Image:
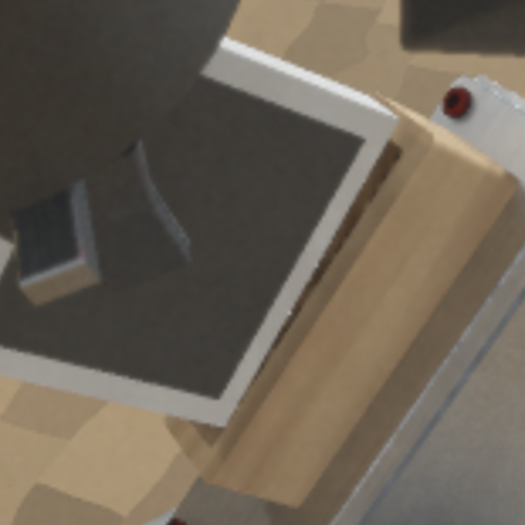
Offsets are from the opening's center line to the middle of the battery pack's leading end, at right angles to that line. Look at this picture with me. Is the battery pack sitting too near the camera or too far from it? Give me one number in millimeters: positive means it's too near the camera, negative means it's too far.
+3.8 mm

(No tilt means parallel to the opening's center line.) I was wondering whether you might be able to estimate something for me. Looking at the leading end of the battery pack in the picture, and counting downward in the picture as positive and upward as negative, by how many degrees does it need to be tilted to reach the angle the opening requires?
+3°

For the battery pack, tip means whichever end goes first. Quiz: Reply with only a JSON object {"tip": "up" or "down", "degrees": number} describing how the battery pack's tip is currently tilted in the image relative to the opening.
{"tip": "up", "degrees": 3}

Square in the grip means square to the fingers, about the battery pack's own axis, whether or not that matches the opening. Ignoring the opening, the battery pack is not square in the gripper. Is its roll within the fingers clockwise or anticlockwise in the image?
Anticlockwise

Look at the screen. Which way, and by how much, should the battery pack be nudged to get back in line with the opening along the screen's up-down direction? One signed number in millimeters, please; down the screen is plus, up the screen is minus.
+4.8 mm

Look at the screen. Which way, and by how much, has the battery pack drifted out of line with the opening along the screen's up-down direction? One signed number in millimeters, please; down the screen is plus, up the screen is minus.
-4.8 mm

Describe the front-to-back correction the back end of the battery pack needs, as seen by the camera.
Leaning toward the camera
